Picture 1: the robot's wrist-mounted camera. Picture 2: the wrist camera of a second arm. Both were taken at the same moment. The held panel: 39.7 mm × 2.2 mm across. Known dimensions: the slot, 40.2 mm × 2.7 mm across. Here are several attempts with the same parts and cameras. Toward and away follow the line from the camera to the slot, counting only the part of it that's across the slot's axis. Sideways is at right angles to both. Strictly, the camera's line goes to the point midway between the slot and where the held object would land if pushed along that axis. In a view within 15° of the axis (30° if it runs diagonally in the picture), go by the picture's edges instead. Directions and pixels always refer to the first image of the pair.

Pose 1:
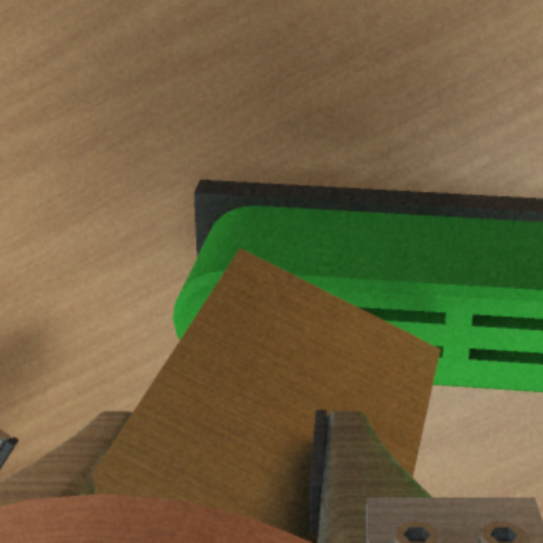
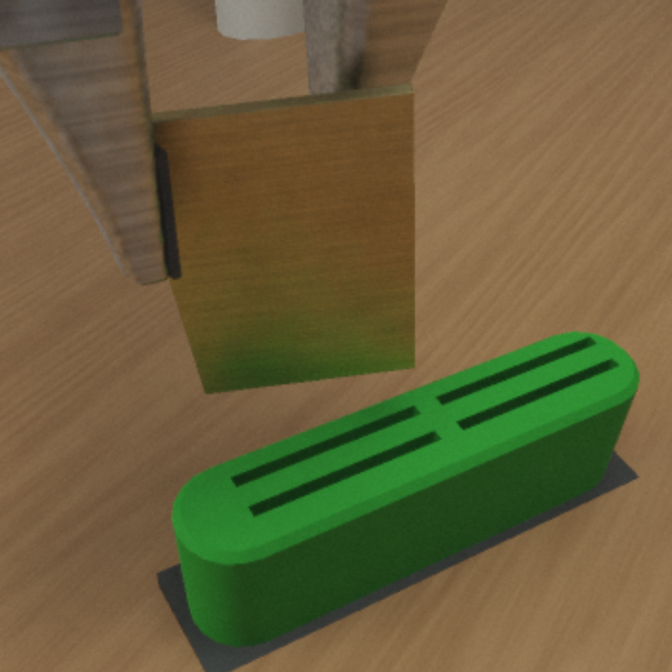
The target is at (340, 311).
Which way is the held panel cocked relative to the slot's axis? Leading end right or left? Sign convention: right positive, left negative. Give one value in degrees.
7
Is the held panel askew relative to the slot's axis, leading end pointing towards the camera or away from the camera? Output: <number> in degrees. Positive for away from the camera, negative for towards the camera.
-4
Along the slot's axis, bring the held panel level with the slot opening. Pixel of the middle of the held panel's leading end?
(343, 273)
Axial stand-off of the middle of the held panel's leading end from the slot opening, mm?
10.4 mm

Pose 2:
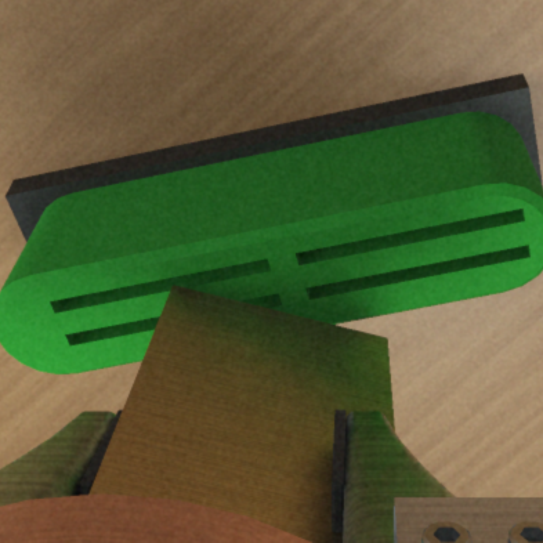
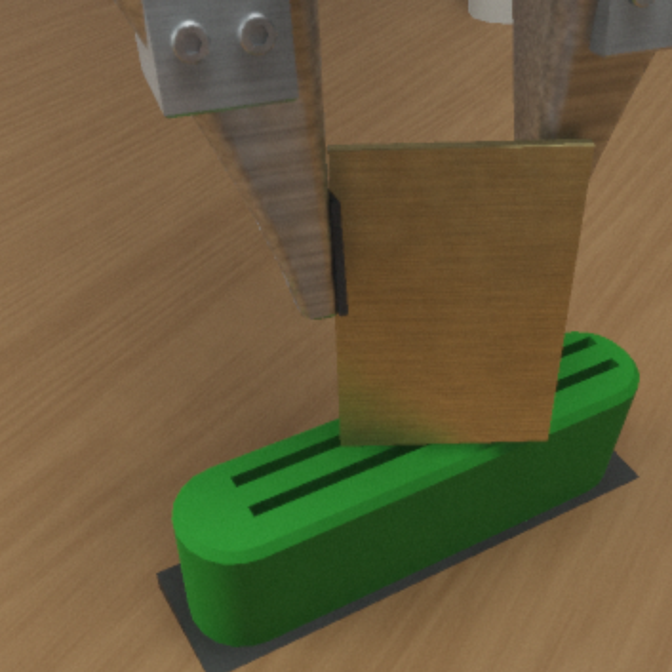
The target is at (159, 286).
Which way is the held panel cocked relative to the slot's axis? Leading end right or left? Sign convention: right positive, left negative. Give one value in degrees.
3
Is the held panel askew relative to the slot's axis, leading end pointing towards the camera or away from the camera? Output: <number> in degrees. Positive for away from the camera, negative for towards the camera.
8
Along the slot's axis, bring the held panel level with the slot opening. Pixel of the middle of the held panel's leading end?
(280, 311)
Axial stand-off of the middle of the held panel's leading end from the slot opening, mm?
1.4 mm

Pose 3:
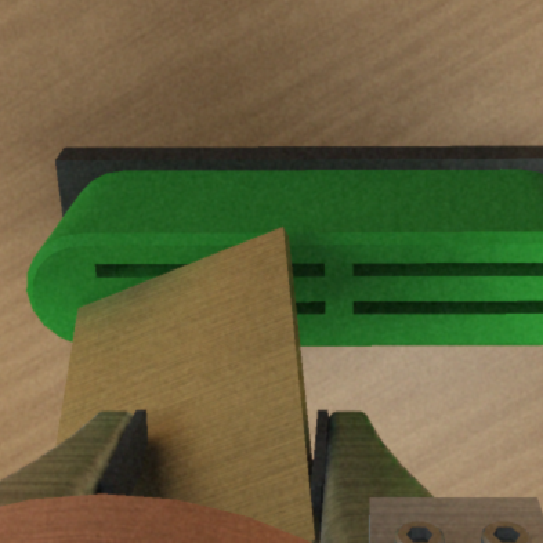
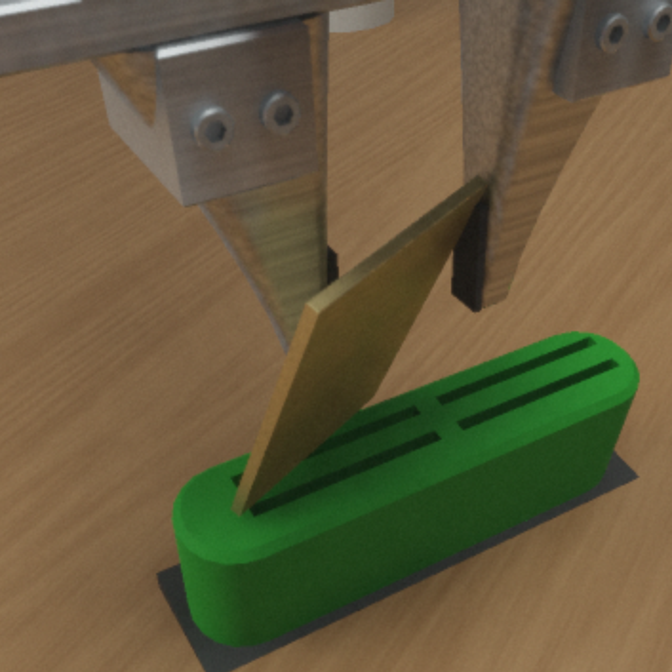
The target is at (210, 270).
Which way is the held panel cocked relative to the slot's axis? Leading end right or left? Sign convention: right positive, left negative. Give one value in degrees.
-12
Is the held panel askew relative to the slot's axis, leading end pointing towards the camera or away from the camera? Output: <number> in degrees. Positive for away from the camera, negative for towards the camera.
-12
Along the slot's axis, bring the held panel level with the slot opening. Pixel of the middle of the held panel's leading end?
(182, 269)
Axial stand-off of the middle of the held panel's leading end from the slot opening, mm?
0.8 mm

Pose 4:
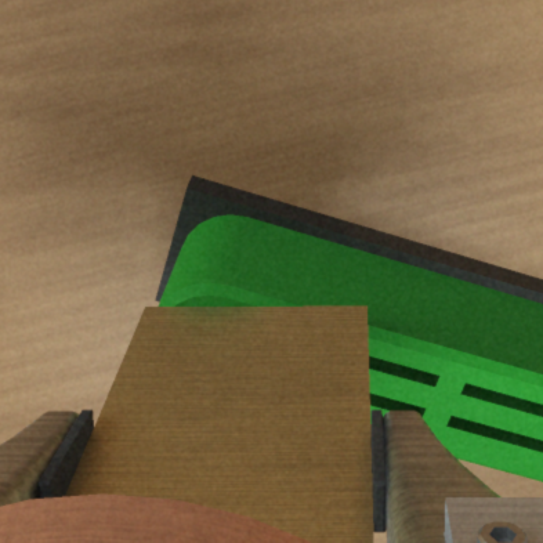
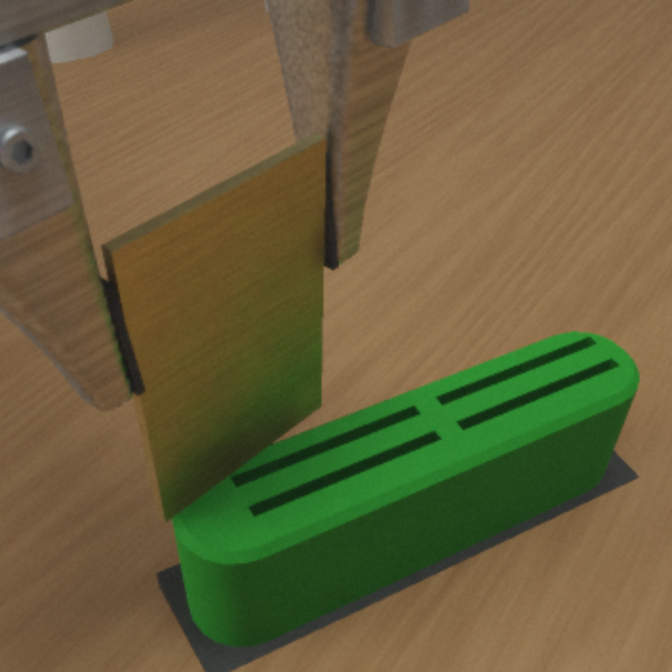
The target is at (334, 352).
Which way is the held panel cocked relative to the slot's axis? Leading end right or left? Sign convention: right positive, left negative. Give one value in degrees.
0
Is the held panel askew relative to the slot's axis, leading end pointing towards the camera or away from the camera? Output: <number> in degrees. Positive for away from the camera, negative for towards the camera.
0
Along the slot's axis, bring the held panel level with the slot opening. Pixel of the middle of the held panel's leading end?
(256, 310)
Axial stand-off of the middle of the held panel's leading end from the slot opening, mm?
0.2 mm

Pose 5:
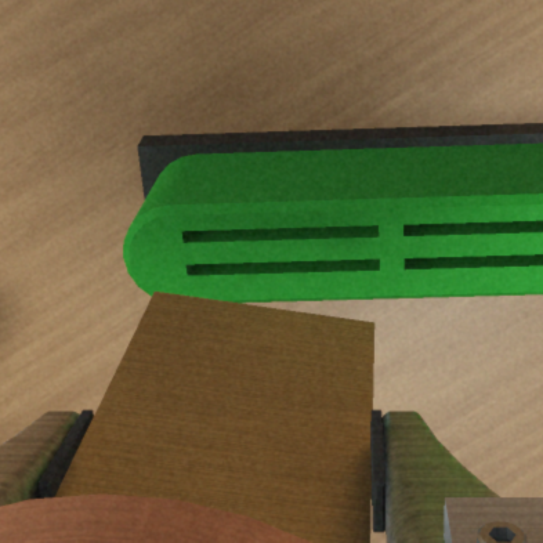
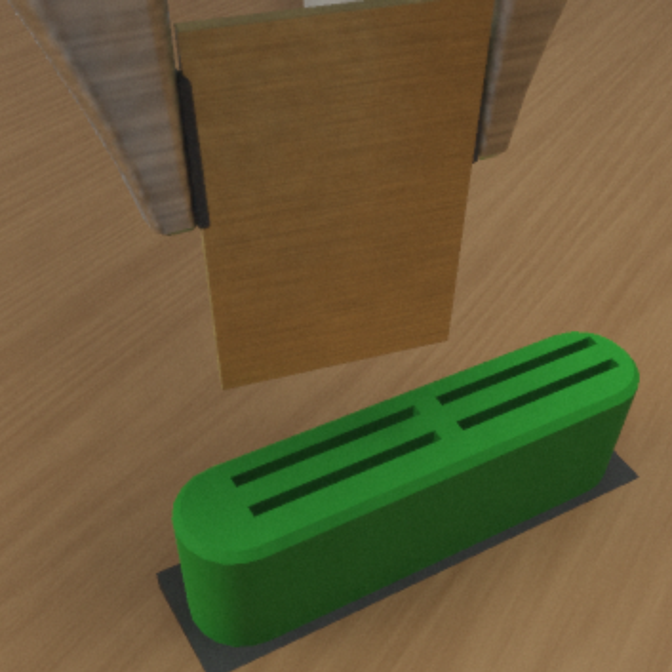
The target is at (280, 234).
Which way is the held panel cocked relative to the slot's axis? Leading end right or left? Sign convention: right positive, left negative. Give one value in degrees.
1
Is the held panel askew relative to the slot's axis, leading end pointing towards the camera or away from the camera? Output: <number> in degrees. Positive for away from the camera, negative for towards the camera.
0
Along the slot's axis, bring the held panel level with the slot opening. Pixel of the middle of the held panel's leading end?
(277, 248)
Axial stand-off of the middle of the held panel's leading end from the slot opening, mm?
25.2 mm
